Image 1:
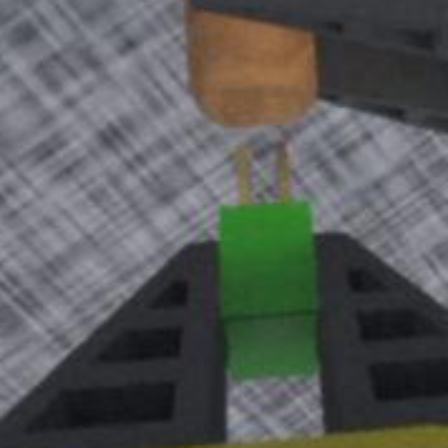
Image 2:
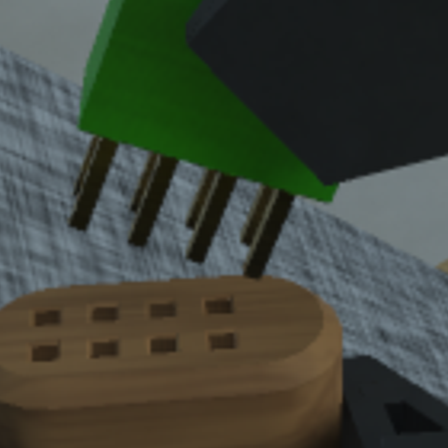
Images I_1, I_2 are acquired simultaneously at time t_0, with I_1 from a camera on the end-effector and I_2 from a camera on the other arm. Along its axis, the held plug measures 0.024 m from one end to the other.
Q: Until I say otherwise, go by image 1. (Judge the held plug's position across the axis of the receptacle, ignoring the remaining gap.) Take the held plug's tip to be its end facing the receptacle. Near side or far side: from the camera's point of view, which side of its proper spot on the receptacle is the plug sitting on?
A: Near side
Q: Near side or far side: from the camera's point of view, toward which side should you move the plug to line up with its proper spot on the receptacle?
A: Far side
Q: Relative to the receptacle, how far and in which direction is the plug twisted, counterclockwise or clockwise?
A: It's twisted 2° clockwise.
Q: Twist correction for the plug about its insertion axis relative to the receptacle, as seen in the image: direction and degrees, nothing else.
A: counterclockwise 2°
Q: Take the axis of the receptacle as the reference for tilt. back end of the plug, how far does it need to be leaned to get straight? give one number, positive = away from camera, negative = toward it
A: +21°
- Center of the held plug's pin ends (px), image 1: (262, 174)
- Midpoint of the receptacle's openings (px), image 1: (259, 110)
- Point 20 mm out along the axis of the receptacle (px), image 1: (269, 256)
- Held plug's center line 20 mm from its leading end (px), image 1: (270, 316)
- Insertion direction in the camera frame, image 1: [-0.10, -0.96, 0.28]
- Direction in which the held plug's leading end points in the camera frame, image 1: [-0.11, -0.79, 0.60]
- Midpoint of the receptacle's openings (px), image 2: (132, 327)
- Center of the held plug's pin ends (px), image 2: (165, 233)
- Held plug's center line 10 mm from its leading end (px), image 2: (204, 134)
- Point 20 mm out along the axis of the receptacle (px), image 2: (122, 124)
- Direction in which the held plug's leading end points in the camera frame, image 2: [-0.35, 0.88, 0.33]
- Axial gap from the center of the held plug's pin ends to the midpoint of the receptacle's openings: 9.3 mm
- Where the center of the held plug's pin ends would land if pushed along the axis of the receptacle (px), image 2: (169, 324)
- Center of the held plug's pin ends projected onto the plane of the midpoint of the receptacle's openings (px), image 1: (257, 106)
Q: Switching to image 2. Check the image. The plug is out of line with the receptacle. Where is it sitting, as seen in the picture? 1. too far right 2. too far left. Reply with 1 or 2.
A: 1
